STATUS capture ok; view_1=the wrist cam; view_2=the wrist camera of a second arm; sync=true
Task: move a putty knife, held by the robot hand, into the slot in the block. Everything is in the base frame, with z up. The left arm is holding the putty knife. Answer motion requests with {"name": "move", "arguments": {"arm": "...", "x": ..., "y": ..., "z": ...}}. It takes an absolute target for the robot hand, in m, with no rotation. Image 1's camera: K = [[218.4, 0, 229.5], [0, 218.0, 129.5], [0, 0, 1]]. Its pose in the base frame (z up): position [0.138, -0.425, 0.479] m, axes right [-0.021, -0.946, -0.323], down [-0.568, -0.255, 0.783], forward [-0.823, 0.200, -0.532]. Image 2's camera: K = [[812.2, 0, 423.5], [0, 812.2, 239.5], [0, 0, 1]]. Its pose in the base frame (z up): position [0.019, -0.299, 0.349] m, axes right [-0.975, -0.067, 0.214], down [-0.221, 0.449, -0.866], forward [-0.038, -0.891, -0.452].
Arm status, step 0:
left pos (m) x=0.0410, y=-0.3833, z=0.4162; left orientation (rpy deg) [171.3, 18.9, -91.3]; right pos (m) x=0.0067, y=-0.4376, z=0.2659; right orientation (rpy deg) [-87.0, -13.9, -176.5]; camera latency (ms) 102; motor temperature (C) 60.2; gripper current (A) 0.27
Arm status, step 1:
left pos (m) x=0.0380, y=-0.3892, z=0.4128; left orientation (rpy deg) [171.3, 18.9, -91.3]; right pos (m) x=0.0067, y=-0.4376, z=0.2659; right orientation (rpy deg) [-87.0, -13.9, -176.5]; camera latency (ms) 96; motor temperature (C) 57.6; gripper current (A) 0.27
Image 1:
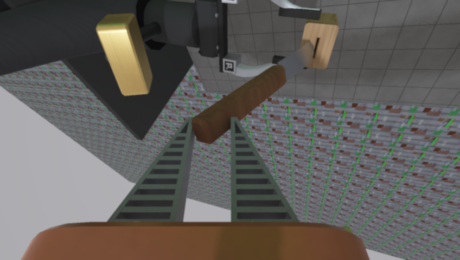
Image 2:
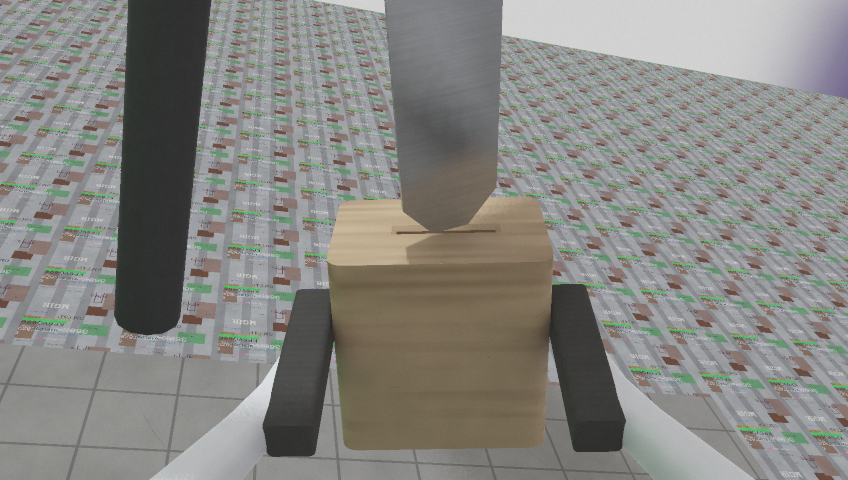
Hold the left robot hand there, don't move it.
{"name": "move", "arguments": {"arm": "left", "x": 0.0380, "y": -0.3892, "z": 0.4128}}
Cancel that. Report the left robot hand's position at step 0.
x=0.0410, y=-0.3833, z=0.4162
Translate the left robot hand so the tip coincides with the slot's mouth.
{"name": "move", "arguments": {"arm": "left", "x": 0.0386, "y": -0.3910, "z": 0.4116}}
